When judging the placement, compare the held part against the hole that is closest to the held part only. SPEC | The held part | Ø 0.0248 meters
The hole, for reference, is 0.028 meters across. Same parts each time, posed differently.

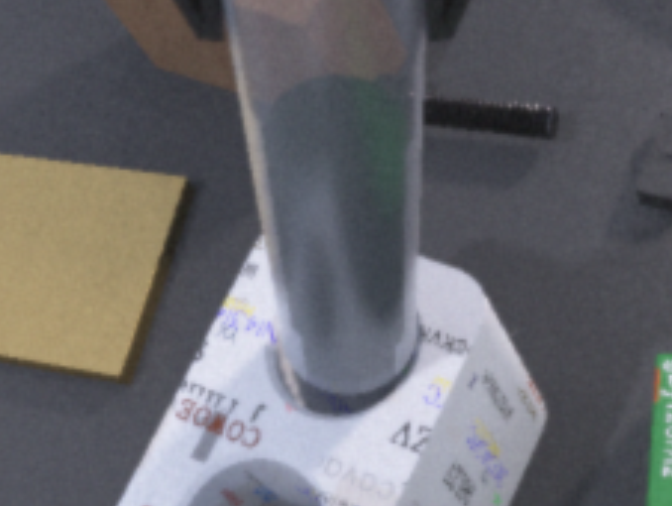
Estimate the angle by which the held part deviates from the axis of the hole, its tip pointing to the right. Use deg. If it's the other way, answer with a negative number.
-15

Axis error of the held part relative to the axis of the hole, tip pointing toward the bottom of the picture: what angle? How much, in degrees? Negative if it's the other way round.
1
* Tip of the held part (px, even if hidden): [348, 332]

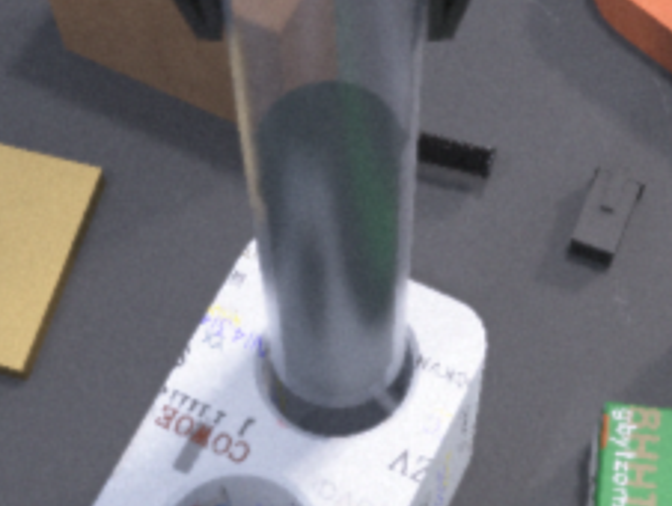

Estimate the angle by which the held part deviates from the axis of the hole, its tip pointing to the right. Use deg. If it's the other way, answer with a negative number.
-1

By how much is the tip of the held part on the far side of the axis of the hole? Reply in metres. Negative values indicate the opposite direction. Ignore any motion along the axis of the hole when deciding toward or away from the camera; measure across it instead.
0.0025

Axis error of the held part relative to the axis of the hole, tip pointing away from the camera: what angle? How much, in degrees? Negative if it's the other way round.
-1
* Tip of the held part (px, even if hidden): [337, 346]

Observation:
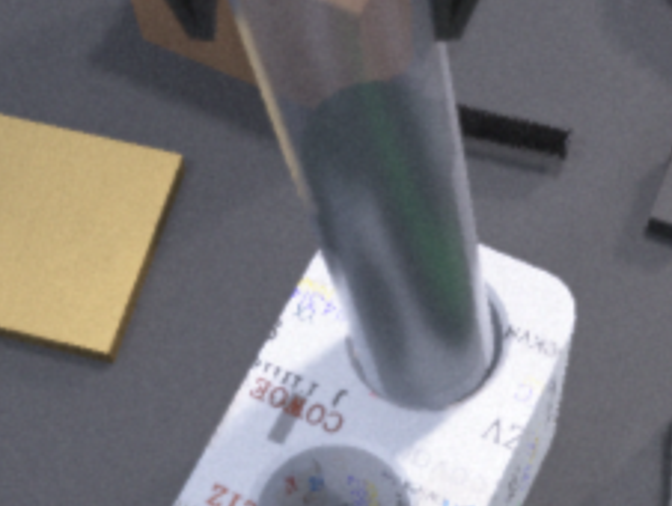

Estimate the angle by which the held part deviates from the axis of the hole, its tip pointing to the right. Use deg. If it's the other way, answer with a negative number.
5

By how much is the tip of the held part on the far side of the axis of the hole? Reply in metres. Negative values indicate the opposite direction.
-0.0037

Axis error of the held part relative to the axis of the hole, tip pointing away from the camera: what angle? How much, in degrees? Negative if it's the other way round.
-1
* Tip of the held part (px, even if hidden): [426, 347]

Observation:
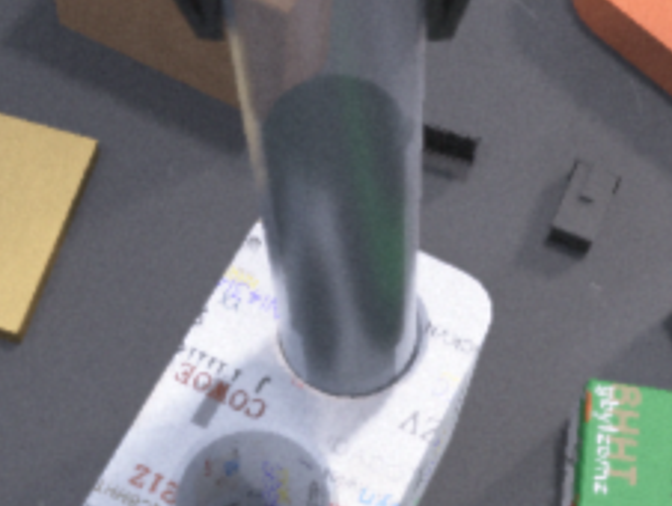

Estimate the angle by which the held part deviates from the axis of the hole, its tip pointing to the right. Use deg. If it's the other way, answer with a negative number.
5

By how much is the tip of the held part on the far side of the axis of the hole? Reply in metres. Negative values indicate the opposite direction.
-0.0055

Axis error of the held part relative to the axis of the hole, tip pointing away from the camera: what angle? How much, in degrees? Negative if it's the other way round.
1
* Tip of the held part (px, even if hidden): [348, 332]

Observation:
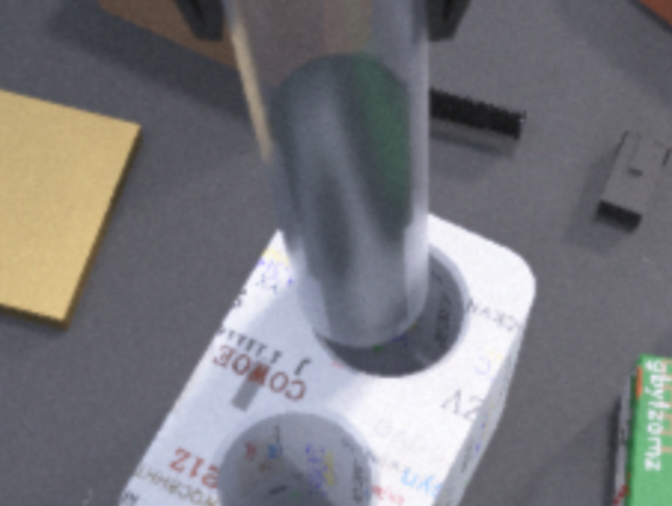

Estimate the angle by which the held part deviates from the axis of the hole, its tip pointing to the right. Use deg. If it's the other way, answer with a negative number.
3

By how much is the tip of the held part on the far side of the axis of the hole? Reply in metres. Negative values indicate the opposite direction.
0.0022

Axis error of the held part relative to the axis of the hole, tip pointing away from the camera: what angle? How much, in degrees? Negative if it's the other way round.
6
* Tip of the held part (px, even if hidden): [361, 285]

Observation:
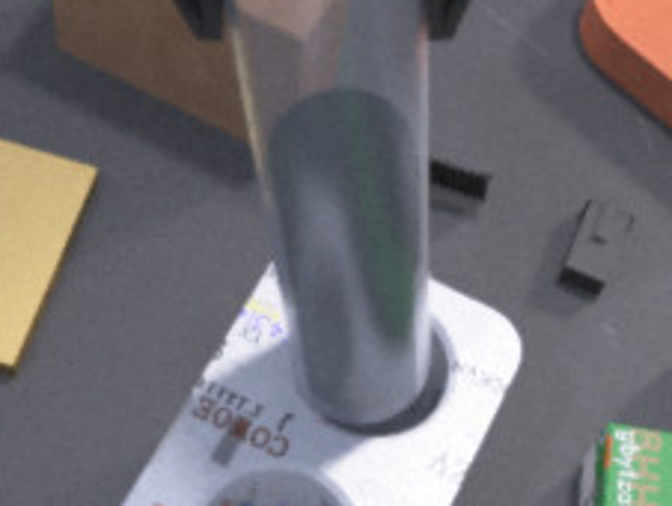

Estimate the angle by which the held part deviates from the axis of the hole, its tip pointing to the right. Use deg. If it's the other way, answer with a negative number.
9

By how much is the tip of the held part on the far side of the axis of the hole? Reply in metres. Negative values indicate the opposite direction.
-0.0015
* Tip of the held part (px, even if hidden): [361, 363]

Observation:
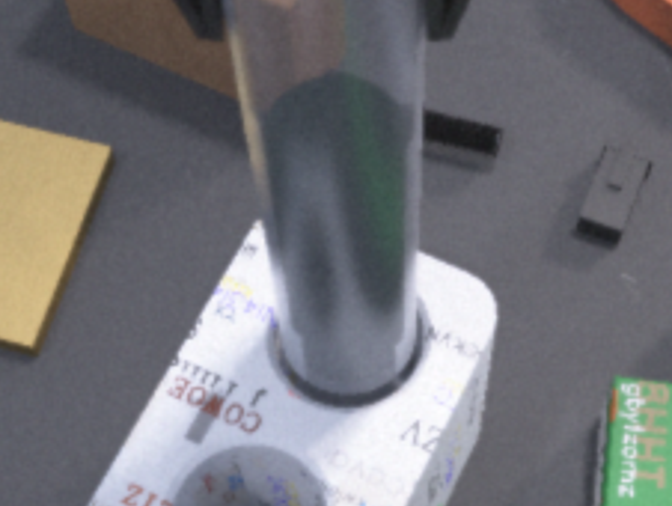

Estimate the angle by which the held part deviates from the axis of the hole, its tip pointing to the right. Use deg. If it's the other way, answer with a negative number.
0

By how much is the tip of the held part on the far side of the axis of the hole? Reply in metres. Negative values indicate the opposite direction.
0.0000

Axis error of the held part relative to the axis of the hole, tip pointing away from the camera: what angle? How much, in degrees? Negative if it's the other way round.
0
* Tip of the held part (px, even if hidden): [348, 332]

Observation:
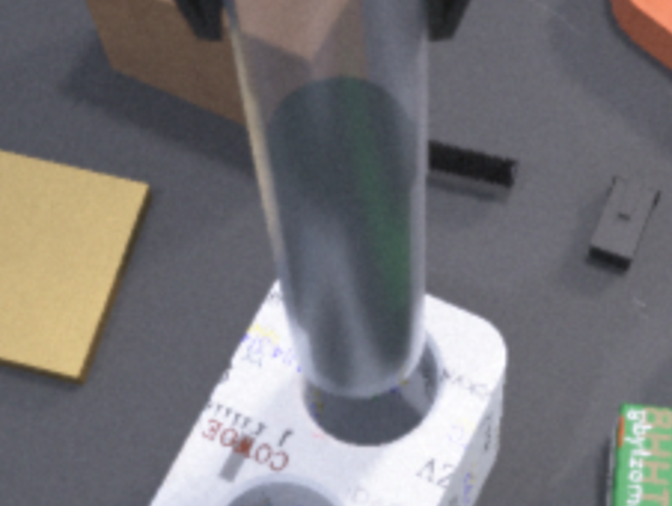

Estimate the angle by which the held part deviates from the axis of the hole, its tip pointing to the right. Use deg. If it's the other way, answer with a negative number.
-2

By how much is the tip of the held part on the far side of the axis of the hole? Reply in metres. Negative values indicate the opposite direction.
-0.0008

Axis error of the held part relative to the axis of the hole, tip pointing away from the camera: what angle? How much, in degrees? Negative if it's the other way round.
-2
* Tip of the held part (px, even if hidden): [357, 336]
